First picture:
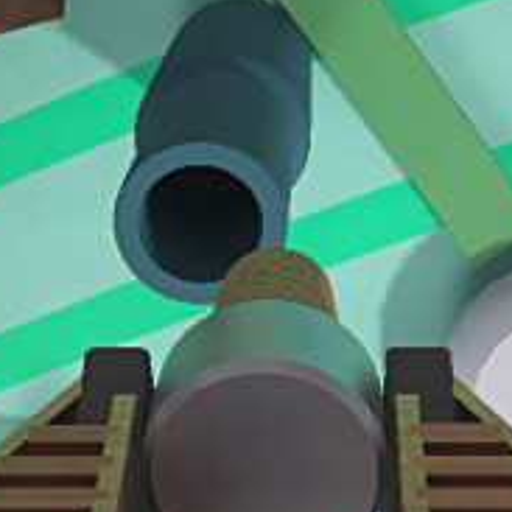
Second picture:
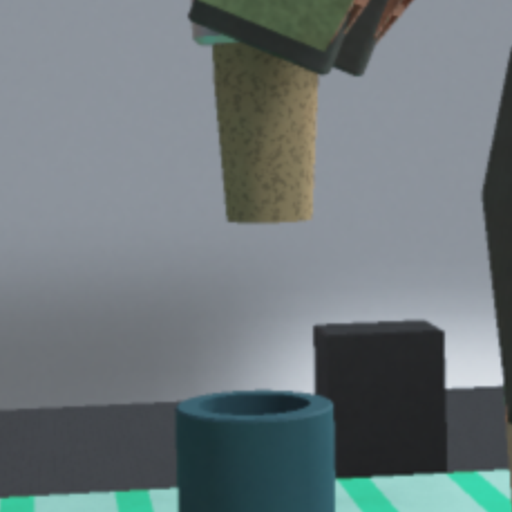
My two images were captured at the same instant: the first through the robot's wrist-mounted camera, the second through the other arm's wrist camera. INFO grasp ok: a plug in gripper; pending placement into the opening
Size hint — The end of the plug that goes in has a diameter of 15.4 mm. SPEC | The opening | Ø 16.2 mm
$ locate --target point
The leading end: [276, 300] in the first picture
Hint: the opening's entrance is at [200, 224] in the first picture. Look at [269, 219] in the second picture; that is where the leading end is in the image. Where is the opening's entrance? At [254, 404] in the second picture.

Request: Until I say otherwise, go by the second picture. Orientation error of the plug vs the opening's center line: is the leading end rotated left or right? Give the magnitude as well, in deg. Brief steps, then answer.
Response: Leading end at [269, 219]
20 mm back along its center line: [266, 84]
If it were straight, that would be at [266, 84]
The difference has a component of 0.0 px right
At about 6.78 px/mm, that's 0.0 / 6.78 = 0.0 mm
Its rear end leans asin(0.0 / 20) = 0° that way
Answer: 0°
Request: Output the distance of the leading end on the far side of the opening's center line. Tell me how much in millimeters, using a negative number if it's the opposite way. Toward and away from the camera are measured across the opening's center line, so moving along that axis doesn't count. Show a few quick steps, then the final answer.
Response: The second picture: leading end at [269, 219], opening at [254, 404]
The first picture: leading end at [276, 300], opening at [200, 224]
Let g be the gap along the axis, d the offset away from the second picture's camera, and s the offset to the right in the second picture
s ≈ 3.0 mm
In the second picture it looks 27.0 mm out along the axis: 0.98 g + 0.19 d = 27.0
In the first picture it looks 10.3 mm across the axis (right is positive): 0.88 d + 0.48 s = 10.3
Solving: g = 25.6 mm, d = 10.1 mm
Answer: 10.1
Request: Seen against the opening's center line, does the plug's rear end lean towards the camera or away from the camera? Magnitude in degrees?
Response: 0°
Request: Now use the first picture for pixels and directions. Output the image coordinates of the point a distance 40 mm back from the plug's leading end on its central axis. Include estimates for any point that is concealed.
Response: [264, 471]
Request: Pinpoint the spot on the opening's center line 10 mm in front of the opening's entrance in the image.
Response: [193, 250]
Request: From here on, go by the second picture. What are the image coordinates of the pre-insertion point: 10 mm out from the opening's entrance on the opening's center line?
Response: [252, 334]
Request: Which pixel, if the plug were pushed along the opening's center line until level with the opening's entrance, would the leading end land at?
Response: [273, 390]
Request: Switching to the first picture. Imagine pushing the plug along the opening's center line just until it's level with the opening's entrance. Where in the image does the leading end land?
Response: [282, 227]
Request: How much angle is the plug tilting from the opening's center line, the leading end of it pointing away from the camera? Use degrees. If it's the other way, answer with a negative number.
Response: 0
